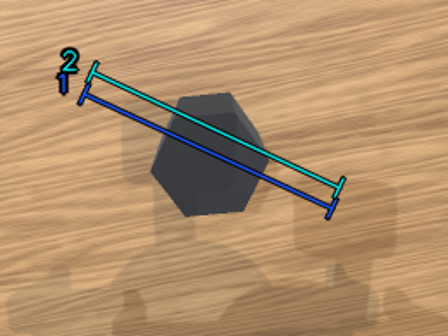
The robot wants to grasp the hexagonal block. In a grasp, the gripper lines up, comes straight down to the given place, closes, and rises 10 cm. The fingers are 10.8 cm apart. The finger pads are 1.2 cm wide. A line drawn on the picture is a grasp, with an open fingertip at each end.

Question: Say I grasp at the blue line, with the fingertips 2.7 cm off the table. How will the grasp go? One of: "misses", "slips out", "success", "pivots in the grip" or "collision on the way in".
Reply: success
